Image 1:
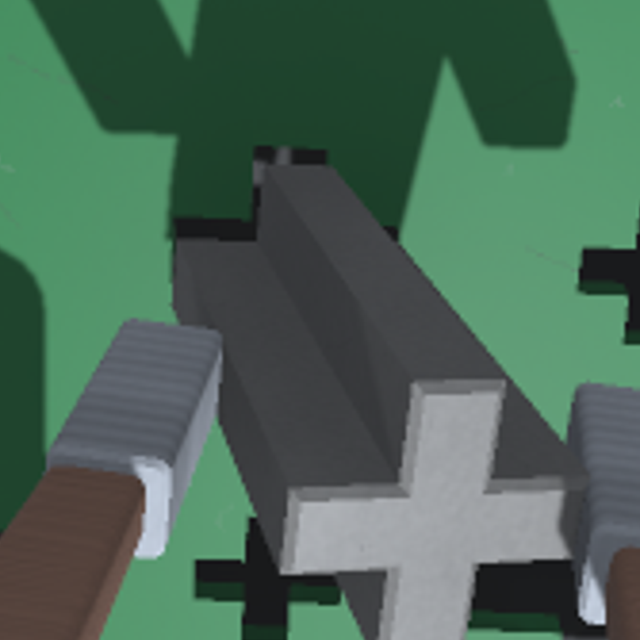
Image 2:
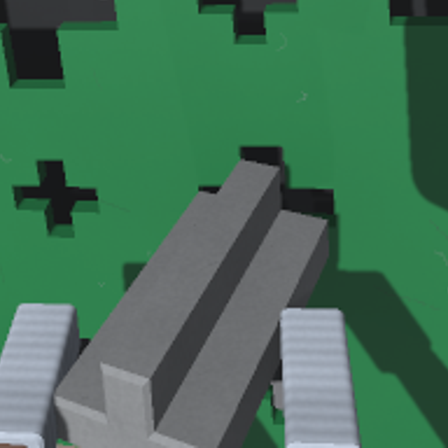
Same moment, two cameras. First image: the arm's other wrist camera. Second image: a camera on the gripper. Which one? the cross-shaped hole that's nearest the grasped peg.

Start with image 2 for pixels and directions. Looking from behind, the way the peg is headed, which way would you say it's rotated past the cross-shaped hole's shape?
Clockwise.
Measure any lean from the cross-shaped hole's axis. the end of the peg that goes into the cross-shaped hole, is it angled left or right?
right
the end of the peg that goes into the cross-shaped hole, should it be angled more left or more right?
left
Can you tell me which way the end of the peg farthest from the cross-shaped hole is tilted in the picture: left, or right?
Left
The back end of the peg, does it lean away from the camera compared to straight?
Yes
